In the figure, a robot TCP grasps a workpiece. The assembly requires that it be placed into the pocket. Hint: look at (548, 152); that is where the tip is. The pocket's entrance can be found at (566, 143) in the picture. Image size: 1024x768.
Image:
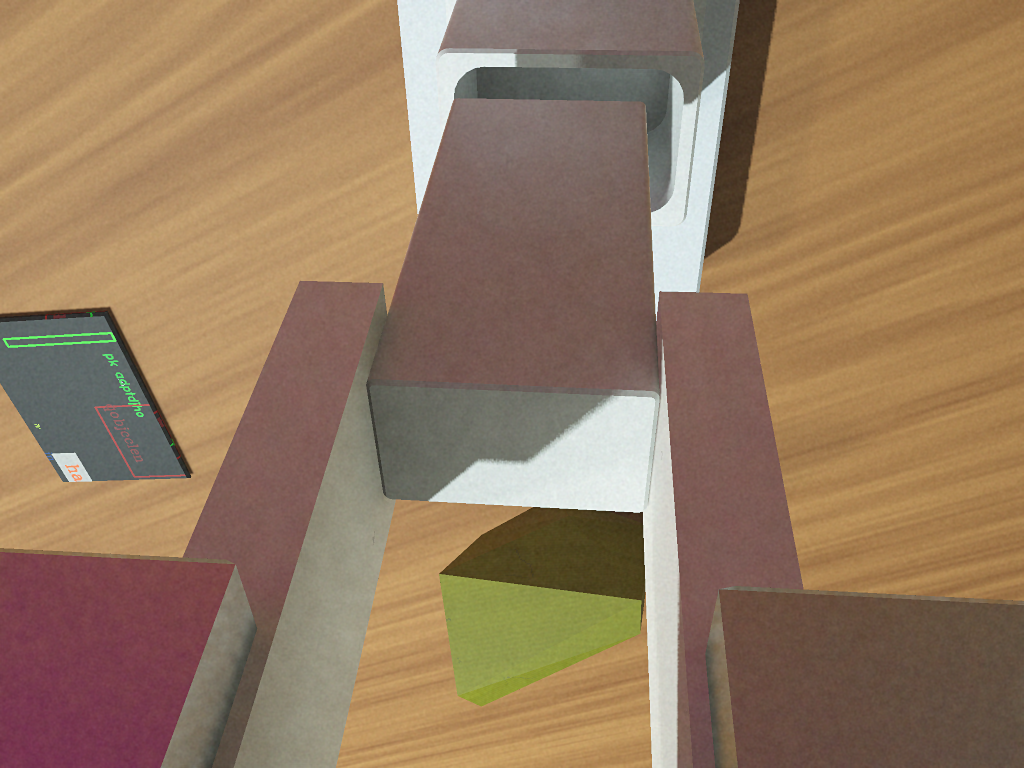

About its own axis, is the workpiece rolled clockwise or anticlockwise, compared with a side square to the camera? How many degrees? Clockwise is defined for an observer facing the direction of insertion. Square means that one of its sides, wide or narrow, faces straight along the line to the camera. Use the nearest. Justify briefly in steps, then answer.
Across its tip, its midline runs from (455, 150) to (642, 154)
Square to the camera, that would run from (455, 141) to (640, 163)
So it's rolled about 6° anticlockwise
Answer: Anticlockwise, 6°

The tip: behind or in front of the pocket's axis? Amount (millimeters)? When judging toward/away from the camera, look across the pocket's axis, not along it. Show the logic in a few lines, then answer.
Tip at (548, 152), pocket at (566, 143)
Gap along the axis ≈ 11.3 mm
Pushed straight in, it lands at (552, 108)
Its miss has a component of 34.3 px toward the viewer
Scale that way ≈ 7.67 px/mm
Offset = 34.3 / 7.67 = 4.5 mm
Answer: In front, 4.5 mm

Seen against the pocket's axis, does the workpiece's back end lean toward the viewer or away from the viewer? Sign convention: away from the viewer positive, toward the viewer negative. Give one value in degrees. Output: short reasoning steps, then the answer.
If it were straight, the workpiece would be seen about 27° from end-on
It's seen about 28° from end-on
Its back end leans 28 - 27 = 1° away from the viewer, so its tip points toward the viewer
Answer: 1

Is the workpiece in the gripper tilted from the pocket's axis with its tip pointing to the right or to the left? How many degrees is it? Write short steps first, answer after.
Tip at (548, 152)
30 mm back along its center line: (528, 315)
If it were straight, that would be at (530, 314)
The difference has a component of 1.9 px to the left
At about 11.43 px/mm, that's 1.9 / 11.43 = 0.2 mm
Its back end leans asin(0.2 / 30) = 0° that way
Answer: 0°
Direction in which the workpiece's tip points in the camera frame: [0.09, -0.66, 0.75]
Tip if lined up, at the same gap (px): (563, 189)
